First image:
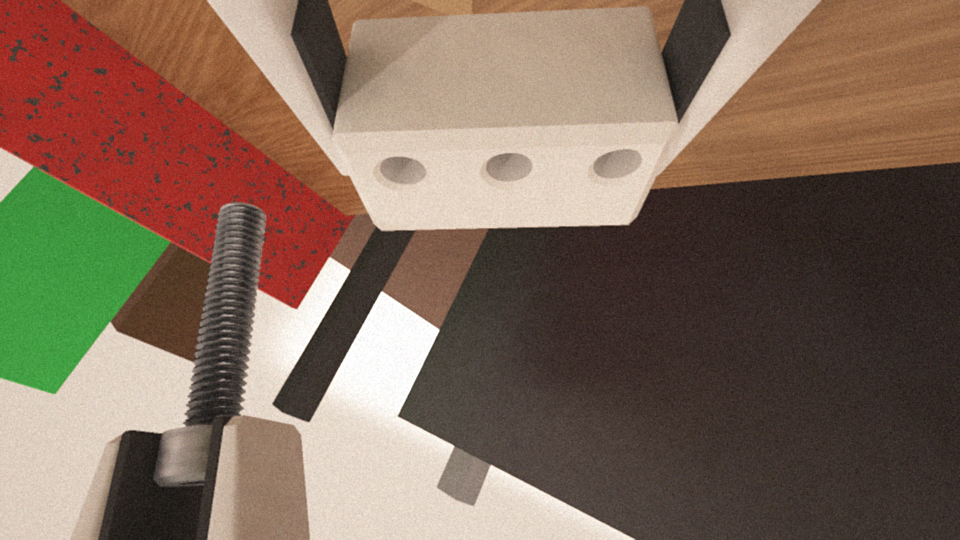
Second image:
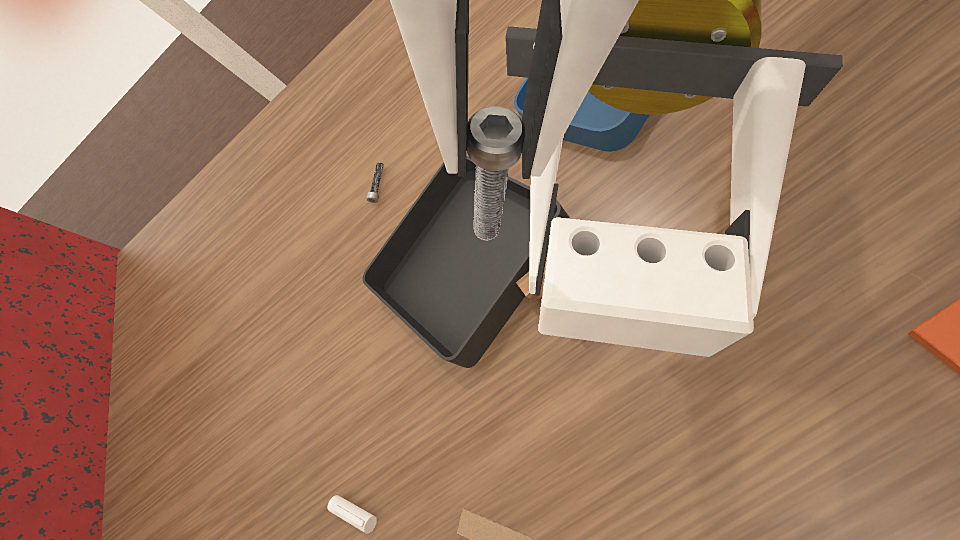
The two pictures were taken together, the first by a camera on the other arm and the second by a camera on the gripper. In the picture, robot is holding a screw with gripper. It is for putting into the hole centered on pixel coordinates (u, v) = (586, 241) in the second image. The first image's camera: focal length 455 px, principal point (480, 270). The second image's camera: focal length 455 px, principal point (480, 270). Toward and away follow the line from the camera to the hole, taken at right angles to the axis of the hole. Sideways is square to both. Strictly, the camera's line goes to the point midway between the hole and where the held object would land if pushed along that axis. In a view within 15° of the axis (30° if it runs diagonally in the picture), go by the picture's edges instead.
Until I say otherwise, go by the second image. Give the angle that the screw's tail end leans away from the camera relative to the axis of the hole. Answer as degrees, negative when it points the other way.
0
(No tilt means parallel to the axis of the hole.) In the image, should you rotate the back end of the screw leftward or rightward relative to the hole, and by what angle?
Leftward, 6°
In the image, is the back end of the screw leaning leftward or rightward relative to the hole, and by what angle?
Rightward, 6°
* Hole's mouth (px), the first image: (402, 175)
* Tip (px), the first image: (243, 213)
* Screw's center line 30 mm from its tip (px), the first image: (220, 373)
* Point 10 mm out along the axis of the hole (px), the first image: (398, 222)
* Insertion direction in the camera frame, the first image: [0.00, -0.90, 0.43]
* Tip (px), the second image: (486, 229)
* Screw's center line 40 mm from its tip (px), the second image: (494, 144)
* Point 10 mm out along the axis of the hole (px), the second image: (590, 225)
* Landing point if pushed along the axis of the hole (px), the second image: (487, 238)
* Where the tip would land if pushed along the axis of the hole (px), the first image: (250, 188)
